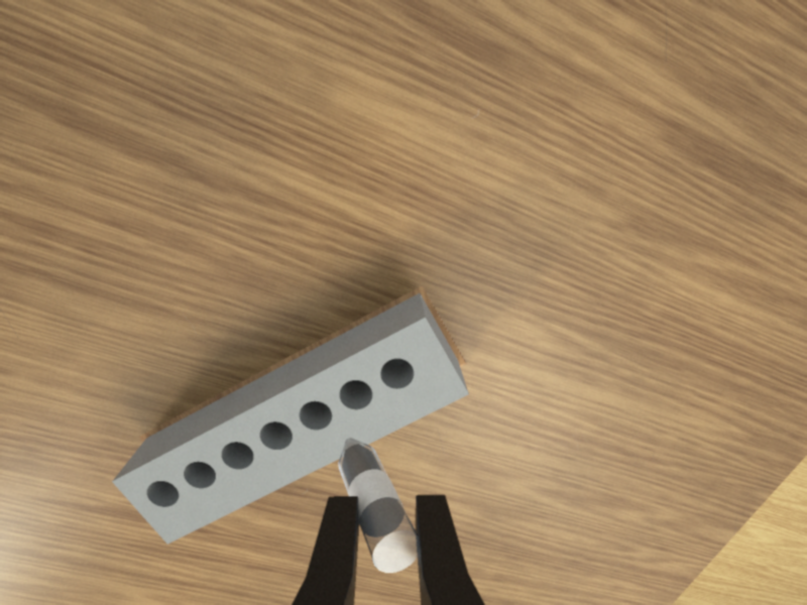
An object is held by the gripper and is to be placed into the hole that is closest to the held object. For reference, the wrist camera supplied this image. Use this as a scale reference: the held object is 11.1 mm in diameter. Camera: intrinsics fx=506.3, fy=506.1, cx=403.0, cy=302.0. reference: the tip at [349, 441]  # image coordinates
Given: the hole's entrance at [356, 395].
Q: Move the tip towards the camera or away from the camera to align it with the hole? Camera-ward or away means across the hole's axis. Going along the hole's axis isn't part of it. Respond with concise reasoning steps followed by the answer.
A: Tip at [349, 441], hole at [356, 395]
Gap along the axis ≈ 32.4 mm
Pushed straight in, it lands at [355, 390]
Its miss has a component of 4.8 px towards the camera
Scale that way ≈ 2.5 px/mm
Offset = 4.8 / 2.5 = 1.9 mm
Answer: Away
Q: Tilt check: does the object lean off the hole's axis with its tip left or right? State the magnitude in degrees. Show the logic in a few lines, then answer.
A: Tip at [349, 441]
30 mm back along its center line: [378, 508]
If it were straight, that would be at [341, 513]
The difference has a component of 36.4 px right
At about 4.13 px/mm, that's 36.4 / 4.13 = 8.8 mm
Its tail end leans asin(8.8 / 30) = 17° that way, so its tip points left
Answer: 17 degrees left
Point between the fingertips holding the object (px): [387, 513]
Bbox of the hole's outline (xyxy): [339, 380, 372, 409]
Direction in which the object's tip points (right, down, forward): [-0.33, -0.29, 0.90]
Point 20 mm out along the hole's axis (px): [352, 425]
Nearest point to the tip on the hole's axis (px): [350, 447]
